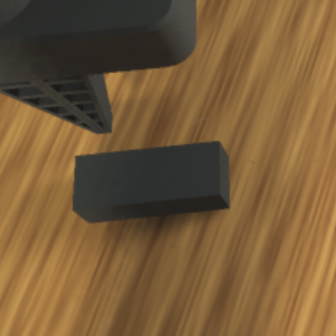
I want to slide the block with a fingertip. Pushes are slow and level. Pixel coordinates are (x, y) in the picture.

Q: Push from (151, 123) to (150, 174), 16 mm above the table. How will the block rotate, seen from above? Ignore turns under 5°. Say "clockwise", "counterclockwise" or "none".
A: none
